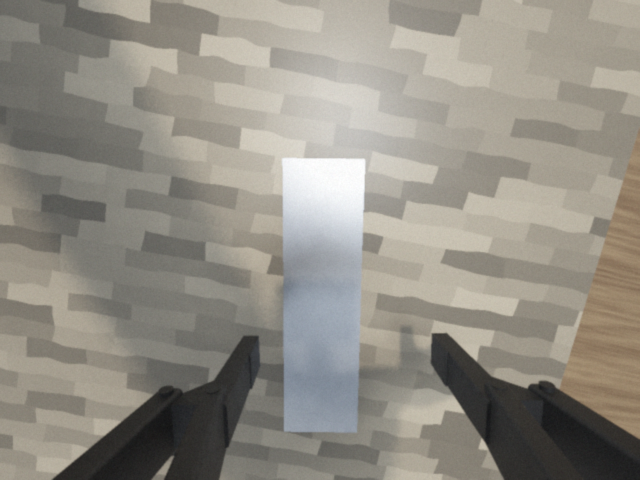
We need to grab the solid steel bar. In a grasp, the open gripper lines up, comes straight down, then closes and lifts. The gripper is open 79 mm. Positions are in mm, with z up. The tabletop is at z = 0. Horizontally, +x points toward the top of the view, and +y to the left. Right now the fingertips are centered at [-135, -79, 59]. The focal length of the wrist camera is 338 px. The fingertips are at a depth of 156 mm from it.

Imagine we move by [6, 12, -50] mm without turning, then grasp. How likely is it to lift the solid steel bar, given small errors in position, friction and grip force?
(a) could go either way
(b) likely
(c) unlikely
b

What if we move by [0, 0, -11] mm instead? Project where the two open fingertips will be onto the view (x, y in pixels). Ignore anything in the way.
[263, 340] and [423, 337]

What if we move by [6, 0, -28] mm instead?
[268, 316] and [414, 314]

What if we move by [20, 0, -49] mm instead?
[273, 280] and [406, 278]

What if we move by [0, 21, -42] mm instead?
[237, 317] and [372, 315]

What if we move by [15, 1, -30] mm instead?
[267, 299] and [413, 297]

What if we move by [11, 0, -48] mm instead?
[273, 295] and [405, 293]

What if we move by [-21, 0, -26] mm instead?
[269, 365] and [413, 363]

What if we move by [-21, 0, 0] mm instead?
[260, 393] and [428, 391]
